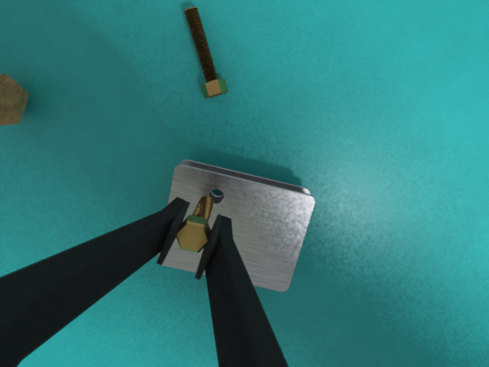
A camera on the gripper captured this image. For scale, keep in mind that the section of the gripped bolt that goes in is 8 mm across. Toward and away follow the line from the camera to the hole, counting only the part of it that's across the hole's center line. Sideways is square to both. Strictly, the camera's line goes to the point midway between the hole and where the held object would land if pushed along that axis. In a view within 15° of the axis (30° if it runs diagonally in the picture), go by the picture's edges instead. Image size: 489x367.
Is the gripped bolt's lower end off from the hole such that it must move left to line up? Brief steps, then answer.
Tip at (206, 202), hole at (215, 196)
Gap along the axis ≈ 7.5 mm
Pushed straight in, it lands at (208, 198)
Its miss has a component of 6.7 px left
Scale that way ≈ 1.82 px/mm
Offset = 6.7 / 1.82 = 3.7 mm
=> No

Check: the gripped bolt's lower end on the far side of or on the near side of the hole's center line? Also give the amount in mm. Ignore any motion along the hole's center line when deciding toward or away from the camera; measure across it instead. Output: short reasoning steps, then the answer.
Tip at (206, 202), hole at (215, 196)
Gap along the axis ≈ 7.5 mm
Pushed straight in, it lands at (208, 198)
Its miss has a component of 4.1 px to the far side
Scale that way ≈ 1.73 px/mm
Offset = 4.1 / 1.73 = 2.4 mm
=> Far side, 2.4 mm

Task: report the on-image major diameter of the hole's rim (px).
15 px

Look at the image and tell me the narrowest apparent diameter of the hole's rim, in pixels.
14 px

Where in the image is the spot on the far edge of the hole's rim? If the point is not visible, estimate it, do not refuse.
(213, 203)

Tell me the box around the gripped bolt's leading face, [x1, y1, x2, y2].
[199, 195, 213, 209]

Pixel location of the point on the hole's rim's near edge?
(218, 190)

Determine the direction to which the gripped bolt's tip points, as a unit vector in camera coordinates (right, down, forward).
[0.01, -0.24, 0.97]

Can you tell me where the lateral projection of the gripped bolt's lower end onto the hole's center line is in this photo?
(214, 200)
